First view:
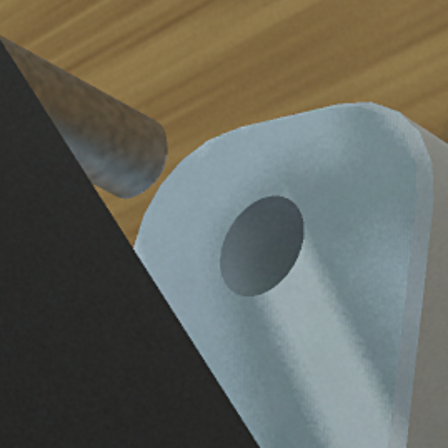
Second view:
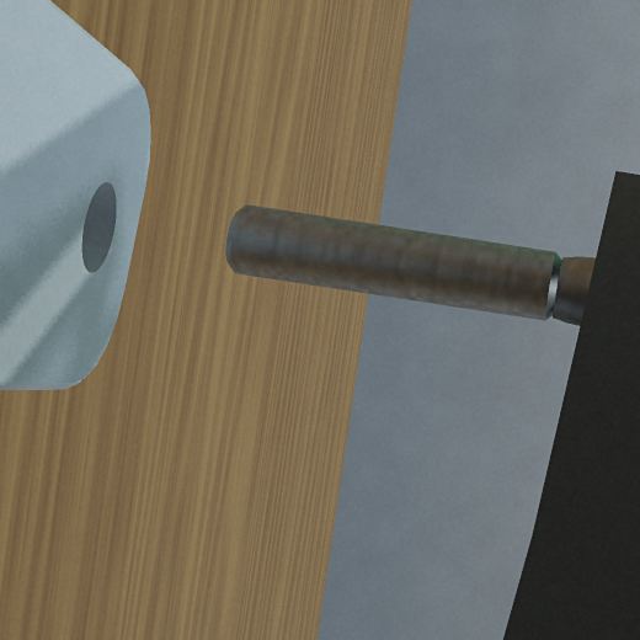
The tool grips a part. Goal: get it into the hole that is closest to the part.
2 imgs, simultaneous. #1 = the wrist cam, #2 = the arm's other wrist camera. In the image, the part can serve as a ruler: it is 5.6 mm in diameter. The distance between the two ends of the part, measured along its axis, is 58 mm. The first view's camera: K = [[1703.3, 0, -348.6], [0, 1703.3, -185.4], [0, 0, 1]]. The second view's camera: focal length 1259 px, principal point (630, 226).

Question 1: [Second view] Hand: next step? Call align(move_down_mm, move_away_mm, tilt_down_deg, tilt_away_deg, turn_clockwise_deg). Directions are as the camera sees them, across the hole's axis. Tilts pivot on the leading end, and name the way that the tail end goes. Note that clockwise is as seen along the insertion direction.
align(0.8, -1.3, 0, 3, 0)
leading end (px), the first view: (142, 161)
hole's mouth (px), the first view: (261, 245)
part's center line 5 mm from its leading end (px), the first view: (84, 130)
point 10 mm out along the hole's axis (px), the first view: (148, 176)
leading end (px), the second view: (235, 238)
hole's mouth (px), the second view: (99, 227)
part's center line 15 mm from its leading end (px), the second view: (422, 266)
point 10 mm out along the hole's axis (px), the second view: (229, 247)
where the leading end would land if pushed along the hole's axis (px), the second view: (106, 218)
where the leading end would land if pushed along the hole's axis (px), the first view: (253, 230)
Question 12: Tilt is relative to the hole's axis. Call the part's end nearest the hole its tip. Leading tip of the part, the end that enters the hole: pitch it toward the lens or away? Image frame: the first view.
Toward the lens
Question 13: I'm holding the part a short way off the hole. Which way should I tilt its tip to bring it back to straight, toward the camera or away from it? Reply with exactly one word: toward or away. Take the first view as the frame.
toward
